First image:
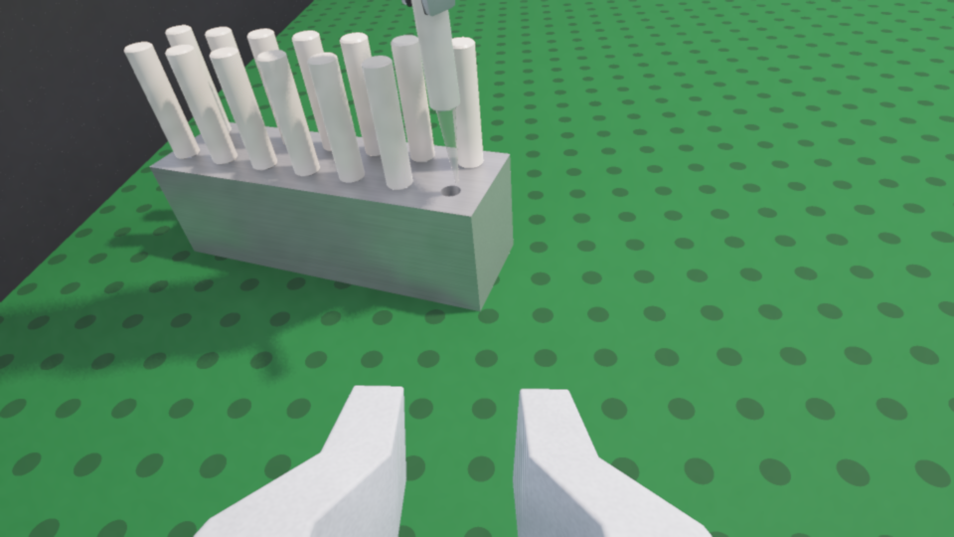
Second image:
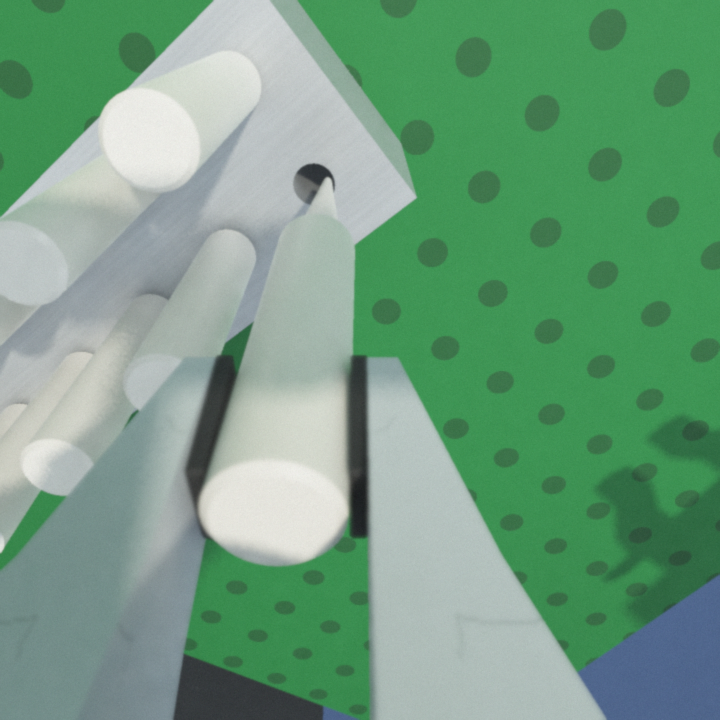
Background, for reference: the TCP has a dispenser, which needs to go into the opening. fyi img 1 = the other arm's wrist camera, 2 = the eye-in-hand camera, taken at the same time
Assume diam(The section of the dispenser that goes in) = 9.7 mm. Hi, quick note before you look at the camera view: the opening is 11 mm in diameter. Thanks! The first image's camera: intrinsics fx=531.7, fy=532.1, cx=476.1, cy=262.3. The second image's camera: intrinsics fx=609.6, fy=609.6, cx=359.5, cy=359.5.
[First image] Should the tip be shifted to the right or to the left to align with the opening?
left
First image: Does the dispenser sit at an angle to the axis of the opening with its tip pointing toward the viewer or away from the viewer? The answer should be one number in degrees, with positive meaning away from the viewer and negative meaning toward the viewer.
1
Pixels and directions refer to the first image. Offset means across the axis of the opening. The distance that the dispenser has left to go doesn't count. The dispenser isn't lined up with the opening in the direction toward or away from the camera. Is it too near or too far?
Too near
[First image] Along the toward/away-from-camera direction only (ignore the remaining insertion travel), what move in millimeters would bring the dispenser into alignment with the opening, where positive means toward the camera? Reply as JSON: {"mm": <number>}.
{"mm": -2.3}
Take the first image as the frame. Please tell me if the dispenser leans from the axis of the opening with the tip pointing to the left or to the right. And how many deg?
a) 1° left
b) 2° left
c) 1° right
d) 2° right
d
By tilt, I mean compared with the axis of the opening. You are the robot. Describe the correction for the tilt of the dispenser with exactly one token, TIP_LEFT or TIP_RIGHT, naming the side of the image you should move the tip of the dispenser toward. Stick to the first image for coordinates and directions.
TIP_LEFT
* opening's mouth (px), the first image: [450, 191]
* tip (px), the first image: [457, 182]
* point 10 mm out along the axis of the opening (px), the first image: [448, 174]
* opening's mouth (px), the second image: [314, 184]
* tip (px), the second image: [327, 181]
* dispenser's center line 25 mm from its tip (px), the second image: [321, 216]
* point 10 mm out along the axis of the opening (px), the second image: [311, 195]
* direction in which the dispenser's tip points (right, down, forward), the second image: [0.00, -0.54, 0.84]
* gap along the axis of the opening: 6.3 mm
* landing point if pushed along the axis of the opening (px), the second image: [328, 175]
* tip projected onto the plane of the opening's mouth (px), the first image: [458, 192]
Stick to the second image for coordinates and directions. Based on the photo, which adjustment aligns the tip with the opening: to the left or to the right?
left
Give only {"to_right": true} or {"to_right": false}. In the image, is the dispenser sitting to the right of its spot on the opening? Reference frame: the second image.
{"to_right": true}
